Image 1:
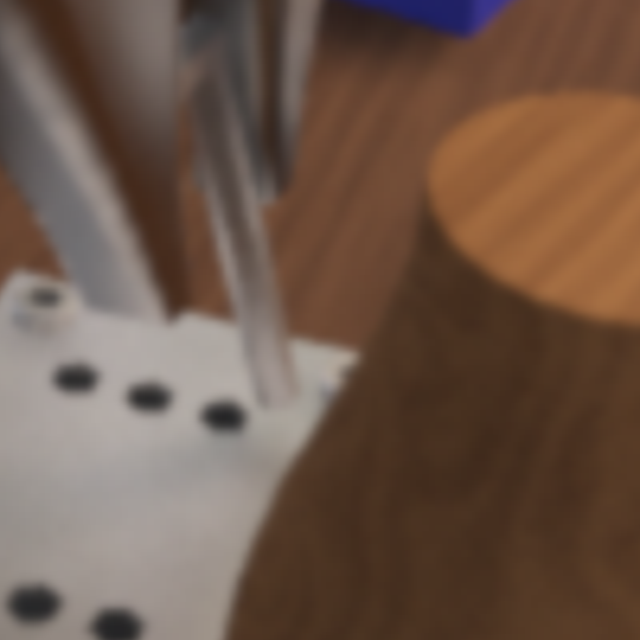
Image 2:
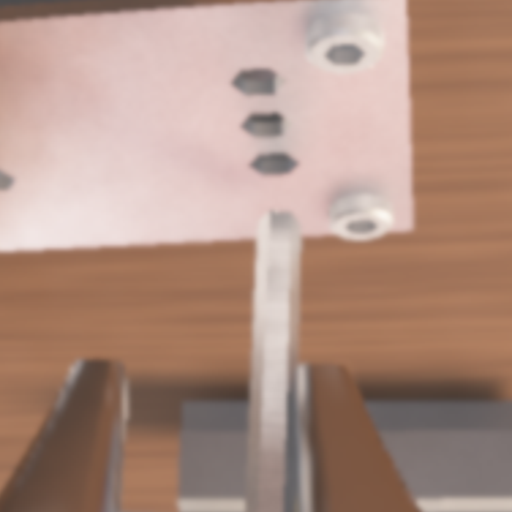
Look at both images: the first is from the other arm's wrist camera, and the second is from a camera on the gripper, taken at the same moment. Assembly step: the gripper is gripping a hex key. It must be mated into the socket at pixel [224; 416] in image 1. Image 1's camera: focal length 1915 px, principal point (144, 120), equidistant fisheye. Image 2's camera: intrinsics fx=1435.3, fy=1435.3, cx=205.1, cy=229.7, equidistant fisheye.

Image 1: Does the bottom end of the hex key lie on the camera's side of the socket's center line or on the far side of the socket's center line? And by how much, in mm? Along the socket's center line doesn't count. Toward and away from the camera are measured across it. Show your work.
Image 1: leading end at (279, 399), socket at (224, 416)
Image 2: leading end at (279, 221), socket at (274, 164)
Let g be the gap along the axis, d the offset away from image 1's camera, and s the offset to the right in image 1
s ≈ 5.1 mm
In image 1 it looks 1.9 mm out along the axis: 0.75 g + 0.66 d - 0.01 s = 1.9
In image 2 it looks 0.5 mm across the axis (right is positive): 0.94 d + 0.34 s = 0.5
Solving: g = 3.8 mm, d = -1.3 mm
Final answer: Camera's side, 1.3 mm
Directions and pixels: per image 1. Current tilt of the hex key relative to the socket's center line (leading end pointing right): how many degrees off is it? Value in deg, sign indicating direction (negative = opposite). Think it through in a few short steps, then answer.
Leading end at (279, 399)
30 mm back along its center line: (214, 124)
If it were straight, that would be at (303, 132)
The difference has a component of 88.8 px left
At about 11.68 px/mm, that's 88.8 / 11.68 = 7.6 mm
Its back end leans asin(7.6 / 30) = 15° that way, so its leading end points right
Final answer: 15
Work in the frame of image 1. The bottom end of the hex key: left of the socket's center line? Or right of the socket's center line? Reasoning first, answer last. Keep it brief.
Leading end at (279, 399), socket at (224, 416)
Gap along the axis ≈ 3.8 mm
Pushed straight in, it lands at (276, 429)
Its miss has a component of 53.1 px right
Scale that way ≈ 10.46 px/mm
Offset = 53.1 / 10.46 = 5.1 mm
Final answer: Right
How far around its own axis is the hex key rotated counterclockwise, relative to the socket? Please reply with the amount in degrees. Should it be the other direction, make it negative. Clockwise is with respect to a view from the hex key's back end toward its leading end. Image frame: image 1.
-8
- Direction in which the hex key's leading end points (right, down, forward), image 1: [0.22, 0.86, 0.46]
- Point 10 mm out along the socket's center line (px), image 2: (274, 253)
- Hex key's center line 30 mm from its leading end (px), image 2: (271, 469)
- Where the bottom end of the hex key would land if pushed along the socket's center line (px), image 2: (279, 189)
